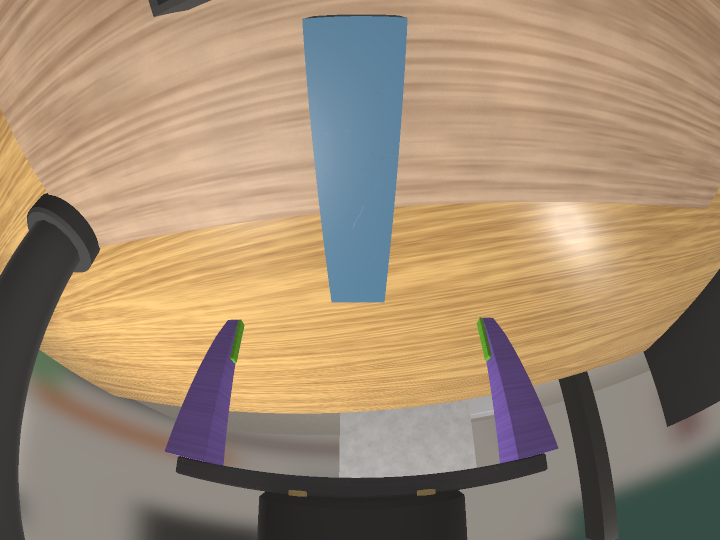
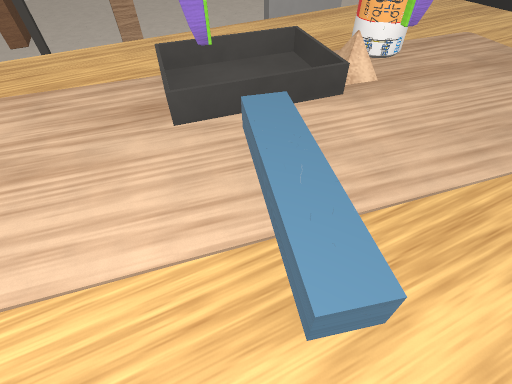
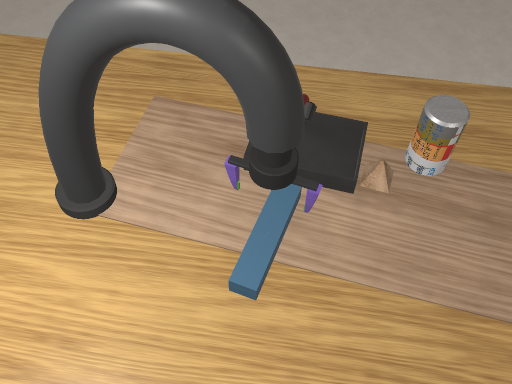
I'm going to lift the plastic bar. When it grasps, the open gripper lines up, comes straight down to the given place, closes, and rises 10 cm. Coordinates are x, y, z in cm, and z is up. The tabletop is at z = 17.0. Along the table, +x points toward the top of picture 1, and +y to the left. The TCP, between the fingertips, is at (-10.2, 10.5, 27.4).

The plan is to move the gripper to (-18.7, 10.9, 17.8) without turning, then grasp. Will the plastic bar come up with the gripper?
Yes.
